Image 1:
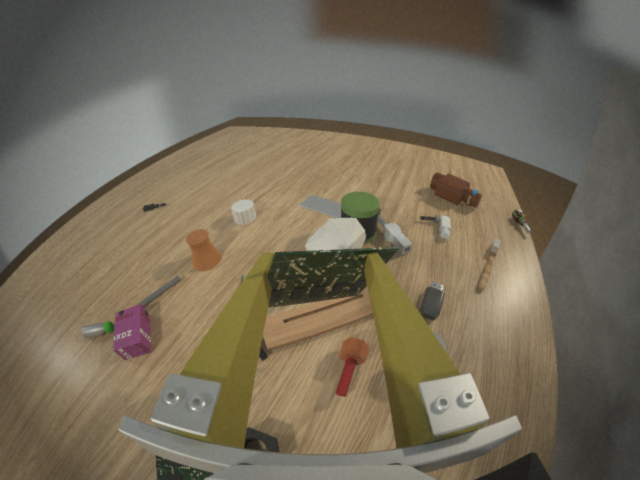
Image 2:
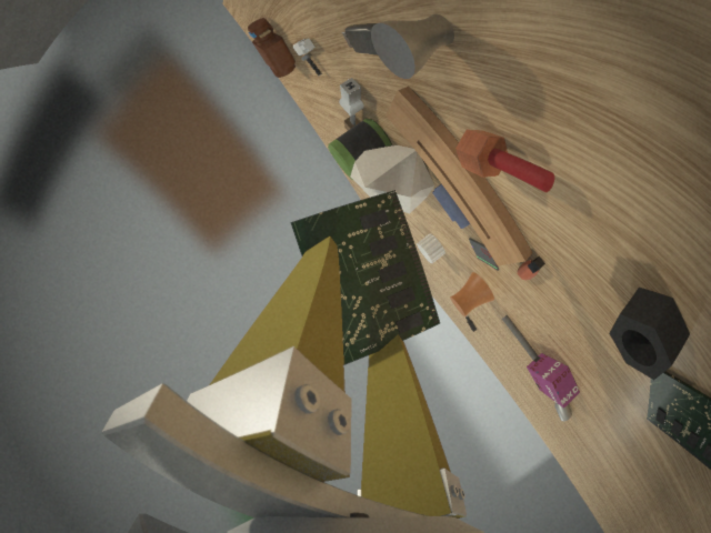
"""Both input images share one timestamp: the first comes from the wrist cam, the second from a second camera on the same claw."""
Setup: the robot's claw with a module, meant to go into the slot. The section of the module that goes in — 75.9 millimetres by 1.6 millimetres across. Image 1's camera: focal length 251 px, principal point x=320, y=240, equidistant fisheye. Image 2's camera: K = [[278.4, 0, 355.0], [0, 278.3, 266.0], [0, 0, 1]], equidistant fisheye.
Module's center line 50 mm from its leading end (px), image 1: x=341, y=258
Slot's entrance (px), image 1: x=324, y=308
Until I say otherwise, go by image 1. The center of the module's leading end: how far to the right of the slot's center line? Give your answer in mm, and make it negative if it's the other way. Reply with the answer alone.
-10.5
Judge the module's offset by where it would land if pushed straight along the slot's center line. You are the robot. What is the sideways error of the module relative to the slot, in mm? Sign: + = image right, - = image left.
-10.5 mm
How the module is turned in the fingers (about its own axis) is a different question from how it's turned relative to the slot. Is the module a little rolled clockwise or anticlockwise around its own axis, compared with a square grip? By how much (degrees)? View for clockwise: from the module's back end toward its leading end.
Anticlockwise, 19 degrees
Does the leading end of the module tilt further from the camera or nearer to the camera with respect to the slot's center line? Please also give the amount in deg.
Nearer, 10 degrees
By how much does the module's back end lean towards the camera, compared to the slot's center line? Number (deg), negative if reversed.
-10
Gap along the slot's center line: 52.2 mm
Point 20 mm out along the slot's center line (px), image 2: x=434, y=204
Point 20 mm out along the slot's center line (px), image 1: x=326, y=300
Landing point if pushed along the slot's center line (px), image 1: x=310, y=323
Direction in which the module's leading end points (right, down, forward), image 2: [0.93, -0.33, 0.18]
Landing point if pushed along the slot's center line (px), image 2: x=478, y=207
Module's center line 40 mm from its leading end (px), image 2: x=348, y=284
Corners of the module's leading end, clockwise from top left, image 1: x=260, y=306, x=355, y=294, x=356, y=295, x=260, y=308
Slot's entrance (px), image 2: x=455, y=189
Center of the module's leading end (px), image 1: x=312, y=301
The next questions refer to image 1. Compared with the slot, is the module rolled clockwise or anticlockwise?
Clockwise
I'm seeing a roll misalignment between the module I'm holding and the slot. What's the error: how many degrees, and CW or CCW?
3° CW
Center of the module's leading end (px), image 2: x=419, y=257
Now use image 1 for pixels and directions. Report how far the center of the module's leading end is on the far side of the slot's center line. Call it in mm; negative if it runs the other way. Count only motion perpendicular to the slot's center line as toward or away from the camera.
-16.1
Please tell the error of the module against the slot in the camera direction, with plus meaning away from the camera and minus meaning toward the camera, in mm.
-16.1 mm
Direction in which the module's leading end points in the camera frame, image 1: [-0.33, 0.65, 0.69]
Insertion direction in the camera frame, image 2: [0.78, -0.59, 0.20]
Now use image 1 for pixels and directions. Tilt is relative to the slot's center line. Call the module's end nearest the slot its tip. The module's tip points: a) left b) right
a
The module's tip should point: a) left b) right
b
